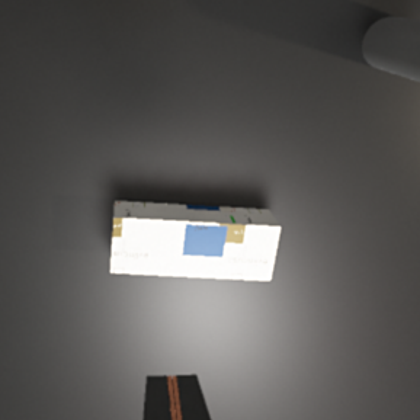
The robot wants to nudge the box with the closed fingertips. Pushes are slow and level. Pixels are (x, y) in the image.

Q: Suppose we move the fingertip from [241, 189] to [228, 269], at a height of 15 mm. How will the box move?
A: It slides, and turns clockwise by about 40° (seen from above).
